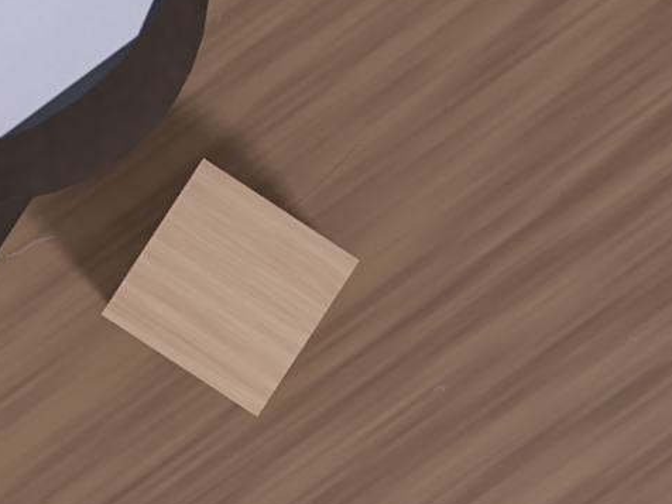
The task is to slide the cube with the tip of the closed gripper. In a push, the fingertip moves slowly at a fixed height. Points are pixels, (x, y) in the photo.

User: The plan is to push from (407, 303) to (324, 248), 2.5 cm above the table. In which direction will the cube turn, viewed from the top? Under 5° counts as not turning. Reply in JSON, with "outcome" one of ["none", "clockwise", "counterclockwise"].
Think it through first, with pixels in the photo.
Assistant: In the photo, it goes mostly left.
The center of mass is at (229, 288).
The push's line passes above the center of mass.
Pushing left, above the center of mass, turns it counterclockwise.
Answer: {"outcome": "counterclockwise"}
